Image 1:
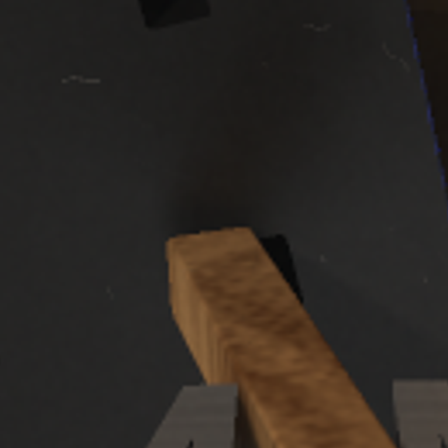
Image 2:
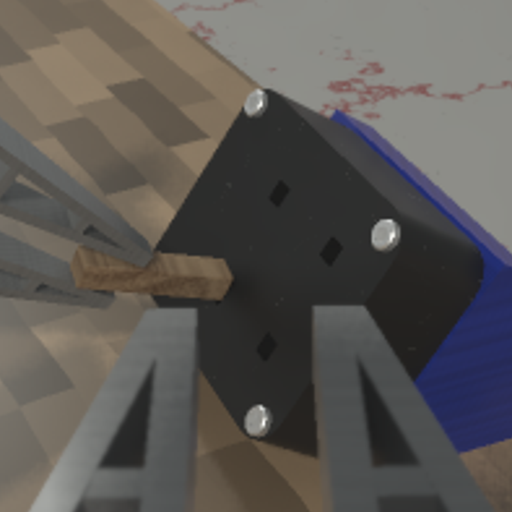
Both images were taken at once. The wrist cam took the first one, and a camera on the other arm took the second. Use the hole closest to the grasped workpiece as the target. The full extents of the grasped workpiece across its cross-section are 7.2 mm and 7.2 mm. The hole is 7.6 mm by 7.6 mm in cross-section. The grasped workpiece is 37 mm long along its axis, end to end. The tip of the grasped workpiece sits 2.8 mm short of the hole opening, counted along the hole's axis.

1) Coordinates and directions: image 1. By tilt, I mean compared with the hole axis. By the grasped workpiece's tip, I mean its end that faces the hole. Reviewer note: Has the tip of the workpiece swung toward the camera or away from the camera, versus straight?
The tip has swung 3° away from the camera.

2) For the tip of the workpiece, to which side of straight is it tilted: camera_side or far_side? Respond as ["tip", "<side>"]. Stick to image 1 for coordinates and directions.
["tip", "far_side"]

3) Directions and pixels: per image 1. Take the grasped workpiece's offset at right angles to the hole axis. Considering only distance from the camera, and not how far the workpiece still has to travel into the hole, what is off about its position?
It is too close to the camera

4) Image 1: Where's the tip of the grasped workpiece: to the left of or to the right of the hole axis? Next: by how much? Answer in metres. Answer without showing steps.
0.0035 m left

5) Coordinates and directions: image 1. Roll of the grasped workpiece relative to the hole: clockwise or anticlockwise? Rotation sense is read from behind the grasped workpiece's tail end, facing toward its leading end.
clockwise

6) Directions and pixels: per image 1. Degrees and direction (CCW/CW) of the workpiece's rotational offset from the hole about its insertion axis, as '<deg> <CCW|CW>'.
12 CW

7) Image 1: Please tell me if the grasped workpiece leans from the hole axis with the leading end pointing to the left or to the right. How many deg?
15° left

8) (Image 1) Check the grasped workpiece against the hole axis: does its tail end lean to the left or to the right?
right
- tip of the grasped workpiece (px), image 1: (211, 271)
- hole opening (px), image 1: (252, 281)
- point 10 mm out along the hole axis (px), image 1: (253, 340)
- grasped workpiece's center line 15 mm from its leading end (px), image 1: (259, 354)
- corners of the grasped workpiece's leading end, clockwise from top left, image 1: (166, 238), (251, 225), (255, 303), (172, 316)
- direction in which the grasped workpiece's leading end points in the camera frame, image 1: [-0.24, -0.46, 0.86]
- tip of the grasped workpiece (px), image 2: (222, 279)
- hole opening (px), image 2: (220, 285)
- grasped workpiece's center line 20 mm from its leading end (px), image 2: (146, 272)
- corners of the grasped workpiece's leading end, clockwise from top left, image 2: (223, 258), (233, 278), (221, 301), (212, 280)
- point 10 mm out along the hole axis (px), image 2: (188, 273)
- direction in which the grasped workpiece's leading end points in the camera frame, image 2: [0.89, 0.08, 0.45]
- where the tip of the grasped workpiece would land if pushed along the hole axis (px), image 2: (231, 282)
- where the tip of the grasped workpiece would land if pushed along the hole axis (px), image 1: (212, 255)

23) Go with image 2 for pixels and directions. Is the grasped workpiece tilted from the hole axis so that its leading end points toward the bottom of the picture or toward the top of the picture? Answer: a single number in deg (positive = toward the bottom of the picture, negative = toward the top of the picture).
-14

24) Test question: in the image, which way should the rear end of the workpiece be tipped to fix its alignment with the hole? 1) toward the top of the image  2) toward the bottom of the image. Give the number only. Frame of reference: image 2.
1
